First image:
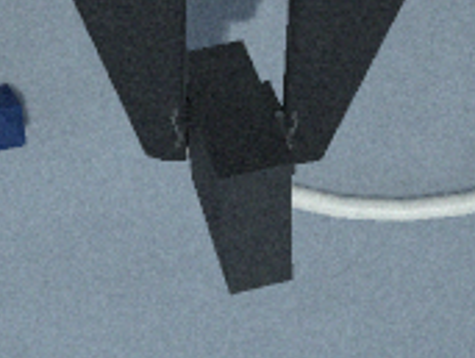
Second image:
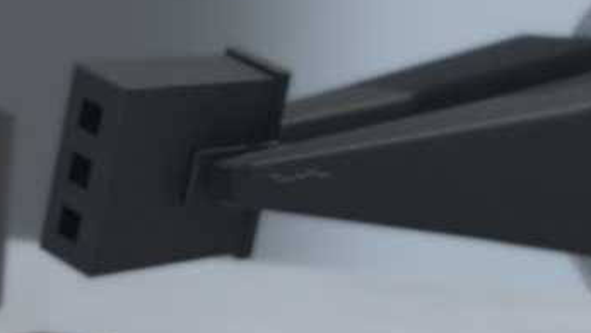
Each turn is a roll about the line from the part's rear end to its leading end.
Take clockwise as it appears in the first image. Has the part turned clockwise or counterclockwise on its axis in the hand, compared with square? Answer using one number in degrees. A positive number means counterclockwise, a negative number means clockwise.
16

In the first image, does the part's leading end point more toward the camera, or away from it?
away

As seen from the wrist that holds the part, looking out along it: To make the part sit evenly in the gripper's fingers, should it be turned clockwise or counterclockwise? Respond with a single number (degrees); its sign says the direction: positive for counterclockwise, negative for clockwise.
-16
